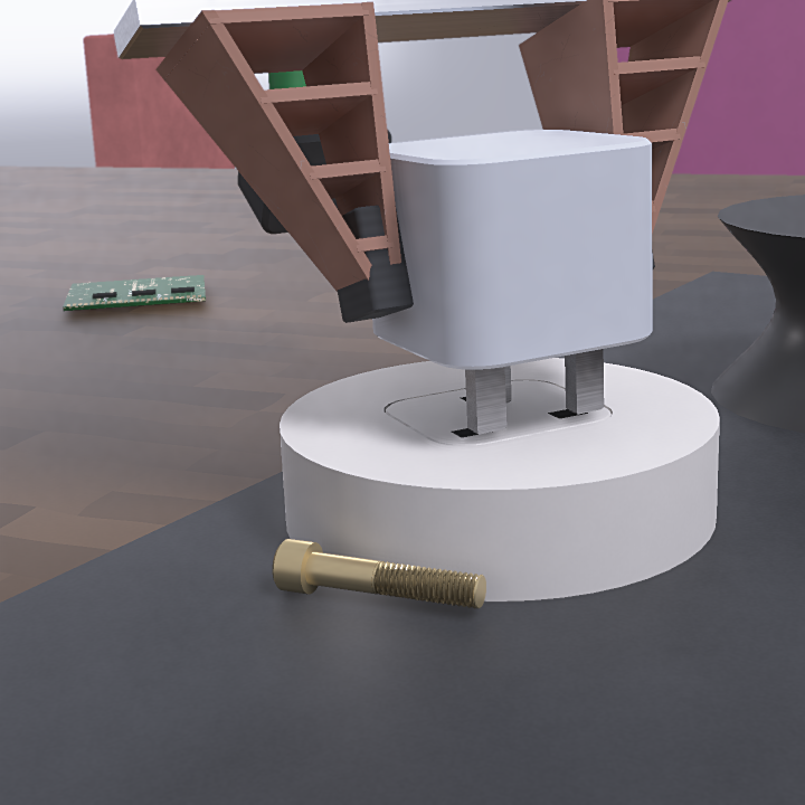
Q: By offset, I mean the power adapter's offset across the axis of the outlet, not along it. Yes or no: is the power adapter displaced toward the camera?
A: Yes

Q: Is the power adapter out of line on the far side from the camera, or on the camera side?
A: On the camera side, 4.8 mm.

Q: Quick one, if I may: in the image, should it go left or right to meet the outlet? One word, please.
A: left

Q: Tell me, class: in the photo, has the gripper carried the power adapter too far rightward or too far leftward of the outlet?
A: It has carried it too far rightward.
